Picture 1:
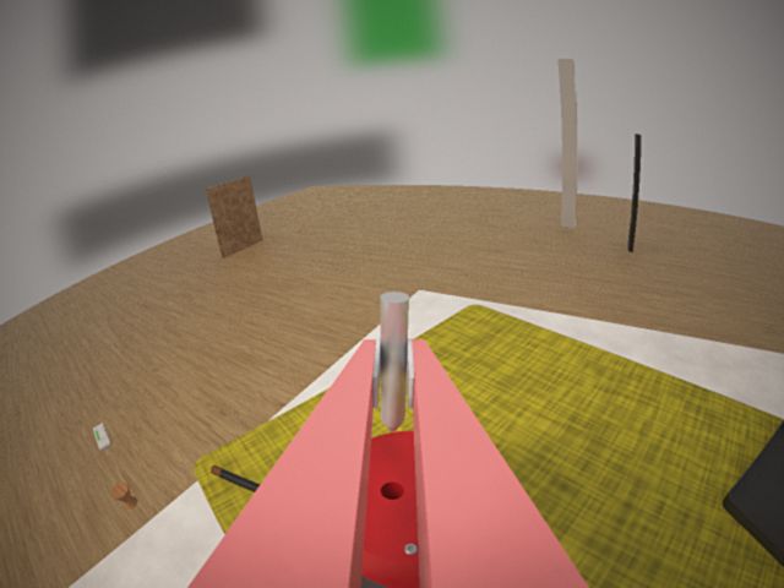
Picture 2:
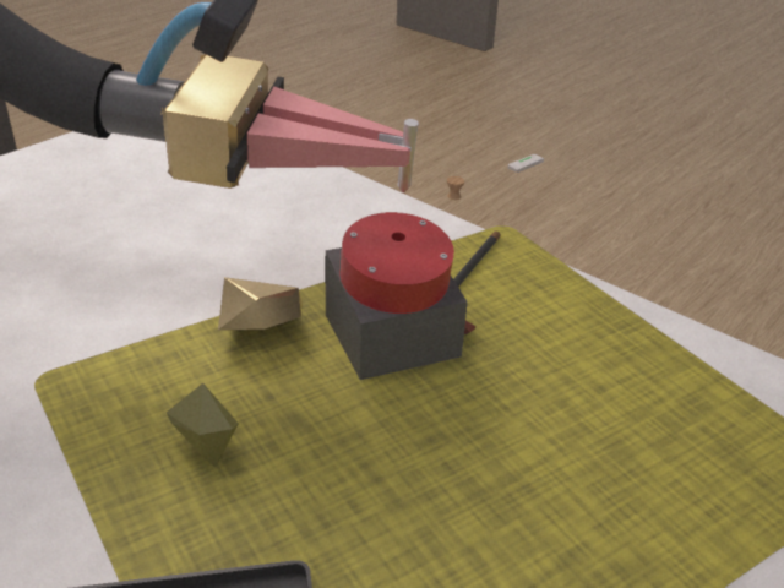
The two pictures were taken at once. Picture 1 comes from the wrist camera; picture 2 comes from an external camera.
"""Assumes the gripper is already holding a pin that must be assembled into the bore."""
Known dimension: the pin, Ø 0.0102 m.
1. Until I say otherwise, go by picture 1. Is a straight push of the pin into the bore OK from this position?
Yes. It's lined up and straight, so guide it straight in.
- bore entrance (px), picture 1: [392, 490]
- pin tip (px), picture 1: [392, 428]
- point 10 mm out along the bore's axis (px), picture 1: [392, 478]
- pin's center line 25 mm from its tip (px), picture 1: [393, 381]
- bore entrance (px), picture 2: [398, 236]
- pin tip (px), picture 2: [403, 191]
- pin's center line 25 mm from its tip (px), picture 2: [406, 164]
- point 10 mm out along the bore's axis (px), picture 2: [399, 227]
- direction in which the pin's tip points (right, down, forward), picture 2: [-0.09, 0.74, 0.67]
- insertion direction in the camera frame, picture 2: [-0.09, 0.73, 0.68]
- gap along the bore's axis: 0.0448 m
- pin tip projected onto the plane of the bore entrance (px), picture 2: [398, 236]
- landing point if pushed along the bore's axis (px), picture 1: [391, 491]
